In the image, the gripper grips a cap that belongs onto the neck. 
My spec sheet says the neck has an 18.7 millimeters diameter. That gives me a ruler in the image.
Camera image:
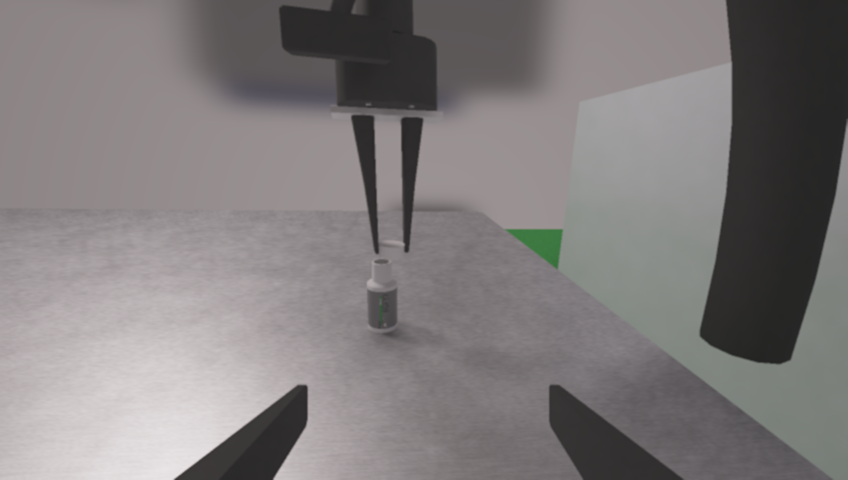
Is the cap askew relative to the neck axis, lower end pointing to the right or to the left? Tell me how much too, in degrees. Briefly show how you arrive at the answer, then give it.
Lower end at (390, 256)
10 mm back along its center line: (391, 245)
If it were straight, that would be at (390, 245)
The difference has a component of 0.6 px to the right
At about 1.13 px/mm, that's 0.6 / 1.13 = 0.5 mm
Its upper end leans asin(0.5 / 10) = 3° that way, so its lower end points to the left
Final answer: left, 3°
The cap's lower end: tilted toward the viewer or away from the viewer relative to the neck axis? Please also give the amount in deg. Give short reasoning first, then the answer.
If it were straight, the cap would be seen about 72° from end-on
It's seen about 72° from end-on
Its upper end leans 72 - 72 = 0°
Final answer: 0°
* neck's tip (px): (381, 261)
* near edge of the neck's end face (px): (381, 264)
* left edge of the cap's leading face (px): (377, 255)
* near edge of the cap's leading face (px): (391, 260)
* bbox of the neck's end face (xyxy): [371, 258, 391, 264]
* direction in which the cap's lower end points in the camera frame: [-0.08, 0.96, 0.26]
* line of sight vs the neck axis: 71°
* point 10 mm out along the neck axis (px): (381, 251)
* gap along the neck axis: 9.2 mm
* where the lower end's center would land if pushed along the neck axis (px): (391, 265)
